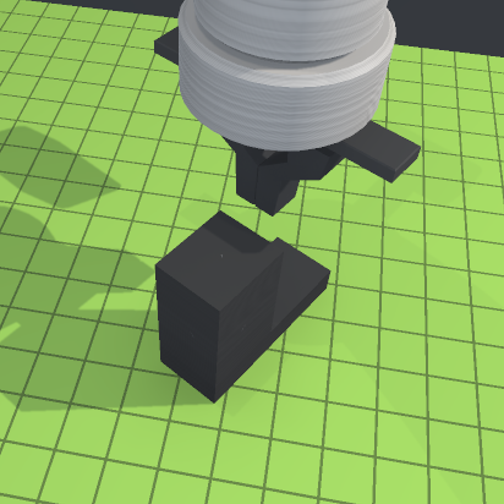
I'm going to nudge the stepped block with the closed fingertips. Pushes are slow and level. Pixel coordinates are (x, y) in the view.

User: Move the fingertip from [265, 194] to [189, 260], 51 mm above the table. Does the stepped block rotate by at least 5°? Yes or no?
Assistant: Yes
